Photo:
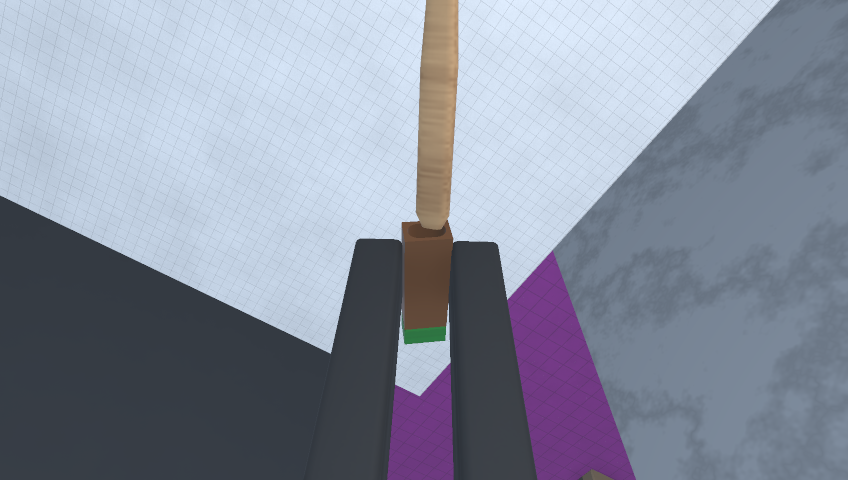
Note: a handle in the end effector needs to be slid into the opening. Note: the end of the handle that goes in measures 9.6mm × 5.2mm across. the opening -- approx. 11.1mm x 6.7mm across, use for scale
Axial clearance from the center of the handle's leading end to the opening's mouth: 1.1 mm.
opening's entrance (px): [426, 230]
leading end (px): [431, 226]
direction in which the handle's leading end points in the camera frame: [-0.03, 0.91, 0.40]
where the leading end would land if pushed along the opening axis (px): [431, 229]

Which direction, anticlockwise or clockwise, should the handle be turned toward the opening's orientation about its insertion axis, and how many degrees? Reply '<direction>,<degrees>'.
anticlockwise,27

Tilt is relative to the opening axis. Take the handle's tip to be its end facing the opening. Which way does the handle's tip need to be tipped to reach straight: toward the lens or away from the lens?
Away from the lens, by 15°.

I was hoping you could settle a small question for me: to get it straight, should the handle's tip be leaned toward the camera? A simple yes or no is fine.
No
